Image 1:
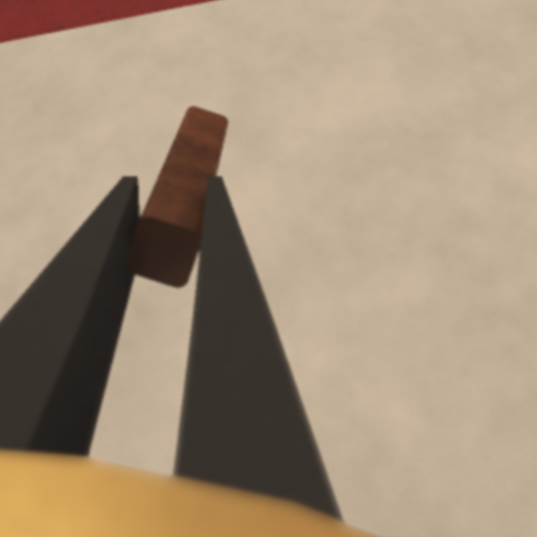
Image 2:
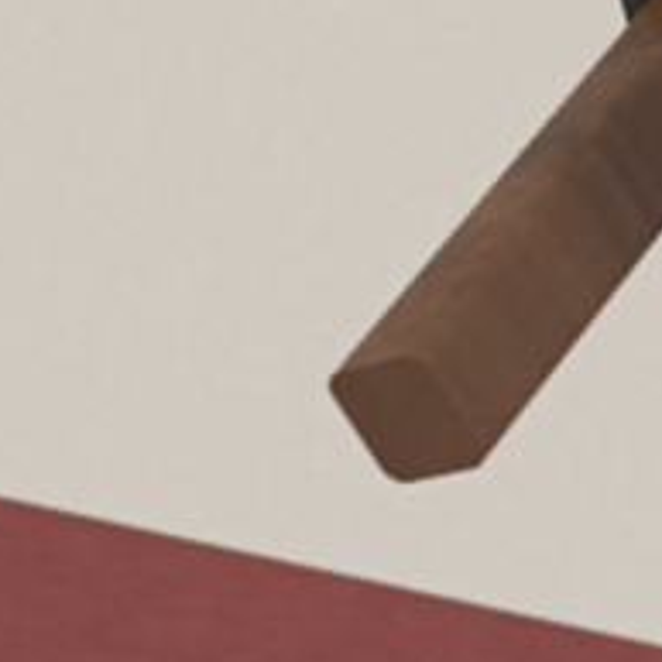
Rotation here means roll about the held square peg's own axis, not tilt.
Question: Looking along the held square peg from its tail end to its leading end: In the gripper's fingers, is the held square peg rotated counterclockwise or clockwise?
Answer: Clockwise
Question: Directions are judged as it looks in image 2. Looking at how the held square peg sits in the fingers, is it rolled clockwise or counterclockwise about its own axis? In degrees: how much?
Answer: 18° counterclockwise
